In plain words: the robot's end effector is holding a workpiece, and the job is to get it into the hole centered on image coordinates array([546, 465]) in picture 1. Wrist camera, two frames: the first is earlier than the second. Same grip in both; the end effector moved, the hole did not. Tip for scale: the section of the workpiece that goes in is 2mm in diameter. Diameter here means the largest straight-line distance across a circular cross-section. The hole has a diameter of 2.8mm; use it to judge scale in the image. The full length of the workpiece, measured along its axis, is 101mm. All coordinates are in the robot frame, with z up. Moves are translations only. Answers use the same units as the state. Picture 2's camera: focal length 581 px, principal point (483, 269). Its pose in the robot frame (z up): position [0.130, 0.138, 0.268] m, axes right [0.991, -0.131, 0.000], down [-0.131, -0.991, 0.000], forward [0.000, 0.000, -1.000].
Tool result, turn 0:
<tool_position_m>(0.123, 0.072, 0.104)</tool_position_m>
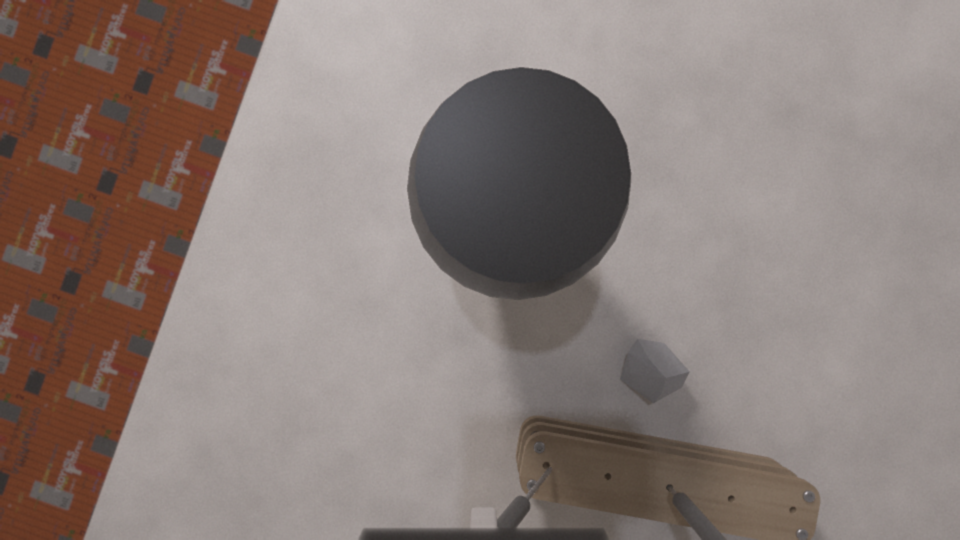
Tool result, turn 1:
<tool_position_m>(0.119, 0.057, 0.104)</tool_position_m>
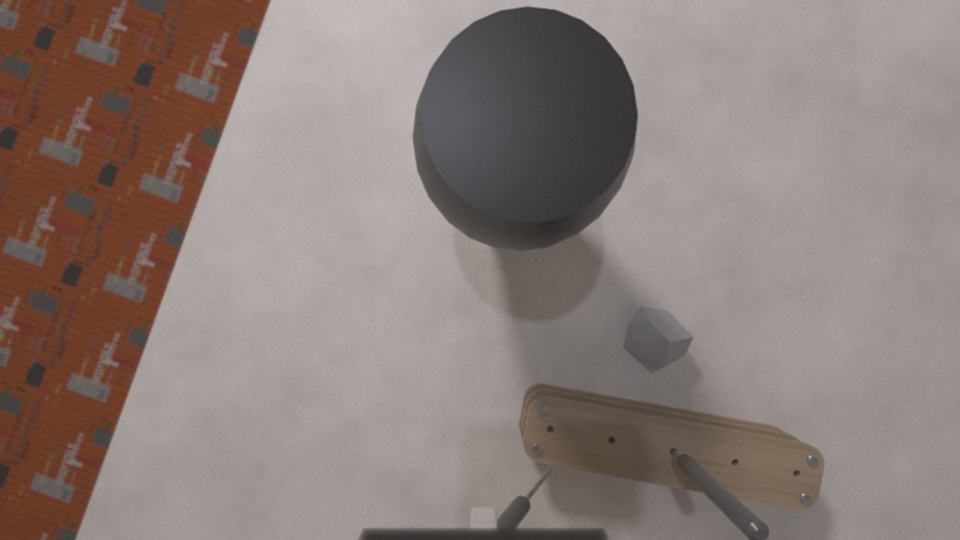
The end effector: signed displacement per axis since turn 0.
(-0.004, -0.015, 0.000)
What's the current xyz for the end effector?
(0.119, 0.057, 0.104)
